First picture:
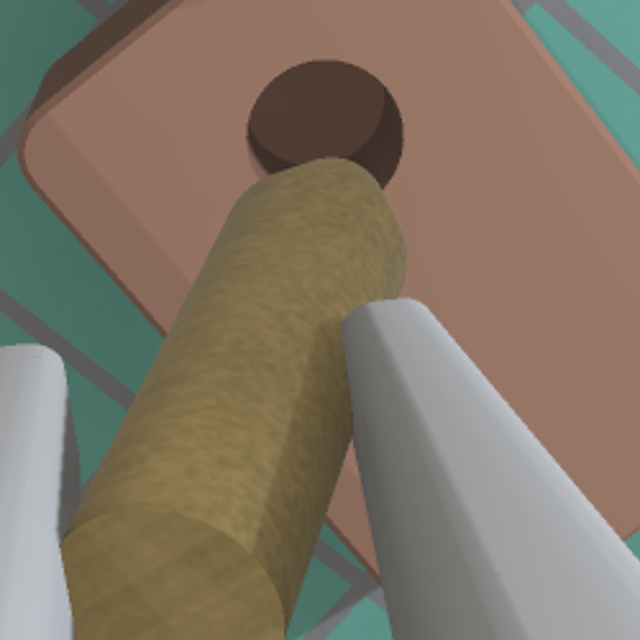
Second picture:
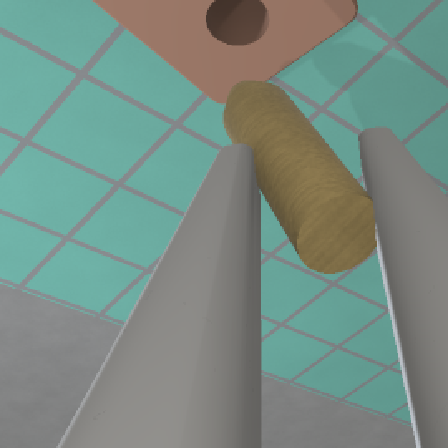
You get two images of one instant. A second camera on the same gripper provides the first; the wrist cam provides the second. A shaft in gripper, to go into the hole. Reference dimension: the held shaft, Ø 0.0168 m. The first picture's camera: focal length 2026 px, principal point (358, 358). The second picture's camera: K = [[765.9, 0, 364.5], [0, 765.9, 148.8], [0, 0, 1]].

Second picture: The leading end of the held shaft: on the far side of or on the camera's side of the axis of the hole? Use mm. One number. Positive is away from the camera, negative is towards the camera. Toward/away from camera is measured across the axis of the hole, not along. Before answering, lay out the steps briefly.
The second picture: tip at (246, 98), hole at (237, 19)
The first picture: tip at (335, 203), hole at (325, 138)
Let g be the gap along the axis, d the offset away from the second picture's camera, and s the offset to the right in the second picture
s ≈ 0.9 mm
In the second picture it looks 18.9 mm out along the axis: 0.54 g + 0.84 d = 18.9
In the first picture it looks 6.1 mm out along the axis: 0.21 g - 0.94 d - 0.26 s = 6.1
Solving: g = 33.8 mm, d = 0.8 mm
Final answer: 0.8
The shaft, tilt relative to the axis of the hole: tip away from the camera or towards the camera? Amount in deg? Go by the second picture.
Away, 14°
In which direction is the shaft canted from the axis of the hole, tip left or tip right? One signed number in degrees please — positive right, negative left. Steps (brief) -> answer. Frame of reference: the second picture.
Tip at (246, 98)
50 mm back along its center line: (317, 201)
If it were straight, that would be at (256, 256)
The difference has a component of 63.3 px right
At about 5.15 px/mm, that's 63.3 / 5.15 = 12.3 mm
Its back end leans asin(12.3 / 50) = 14° that way, so its tip points left
Final answer: -14
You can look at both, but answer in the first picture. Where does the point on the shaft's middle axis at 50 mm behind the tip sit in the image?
(206, 509)
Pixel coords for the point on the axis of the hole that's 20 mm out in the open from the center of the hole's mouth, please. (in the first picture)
(336, 179)
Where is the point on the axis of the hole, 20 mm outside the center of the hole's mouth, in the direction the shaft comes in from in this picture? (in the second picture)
(240, 62)
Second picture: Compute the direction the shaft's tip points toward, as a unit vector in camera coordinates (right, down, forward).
[-0.40, -0.45, 0.80]
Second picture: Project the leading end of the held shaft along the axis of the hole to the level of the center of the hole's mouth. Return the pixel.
(241, 22)
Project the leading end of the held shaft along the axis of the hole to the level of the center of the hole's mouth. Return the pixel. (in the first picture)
(316, 131)
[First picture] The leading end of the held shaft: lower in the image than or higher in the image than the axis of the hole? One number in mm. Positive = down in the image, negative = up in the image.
-0.8
